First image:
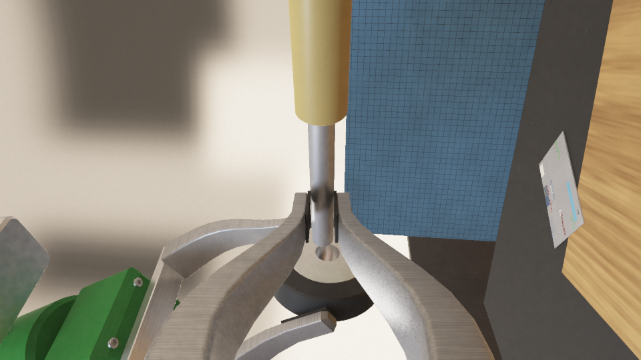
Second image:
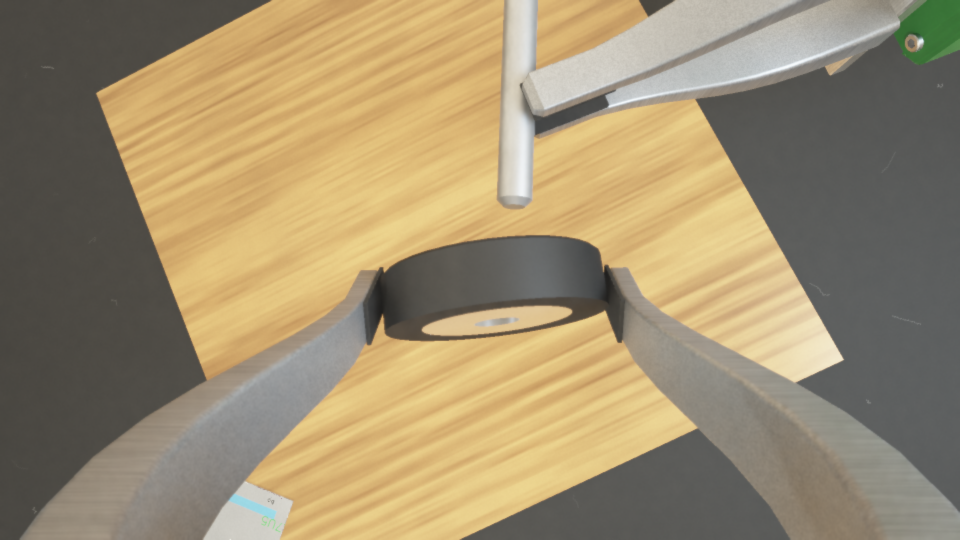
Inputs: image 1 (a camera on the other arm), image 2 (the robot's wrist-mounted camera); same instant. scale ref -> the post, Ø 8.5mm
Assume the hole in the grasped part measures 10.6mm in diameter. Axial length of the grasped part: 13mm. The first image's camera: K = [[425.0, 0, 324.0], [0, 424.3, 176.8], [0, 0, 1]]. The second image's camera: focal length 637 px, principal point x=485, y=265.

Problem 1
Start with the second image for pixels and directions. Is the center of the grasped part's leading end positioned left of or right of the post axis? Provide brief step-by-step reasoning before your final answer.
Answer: Leading end at x=490, y=267, post at x=514, y=206
Gap along the axis ≈ 14.4 mm
Pushed straight on, it lands at x=492, y=208
Its miss has a component of 21.6 px left
Scale that way ≈ 4.2 px/mm
Offset = 21.6 / 4.2 = 5.1 mm
=> Left

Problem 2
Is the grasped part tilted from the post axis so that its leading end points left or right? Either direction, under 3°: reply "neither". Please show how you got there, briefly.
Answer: Leading end at x=490, y=267
10 mm back along its center line: x=495, y=309
If it were straight, that would be at x=488, y=309
The difference has a component of 6.8 px right
At about 4.29 px/mm, that's 6.8 / 4.29 = 1.6 mm
Its back end leans asin(1.6 / 10) = 9° that way, so its leading end points left
=> Left

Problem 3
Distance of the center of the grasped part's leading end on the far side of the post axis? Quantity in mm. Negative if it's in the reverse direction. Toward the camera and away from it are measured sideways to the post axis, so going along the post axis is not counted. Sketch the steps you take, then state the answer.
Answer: The second image: leading end at x=490, y=267, post at x=514, y=206
The first image: leading end at x=327, y=252, post at x=322, y=240
Let g be the gap along the axis, d the offset away from the second image's camera, and s the offset to the right in the second image
s ≈ -5.1 mm
In the second image it looks 14.4 mm out along the axis: 0.97 g + 0.24 d = 14.4
In the first image it looks 2.1 mm across the axis (right is positive): 1.0 d - 0.02 s = 2.1
Solving: g = 14.4 mm, d = 2.0 mm
=> 2.0

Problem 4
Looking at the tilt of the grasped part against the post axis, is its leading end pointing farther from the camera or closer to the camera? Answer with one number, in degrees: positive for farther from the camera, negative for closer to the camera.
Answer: 5
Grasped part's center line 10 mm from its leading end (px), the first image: x=325, y=268
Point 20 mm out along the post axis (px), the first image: x=322, y=269
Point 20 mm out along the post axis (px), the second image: x=511, y=290
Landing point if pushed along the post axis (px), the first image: x=327, y=230
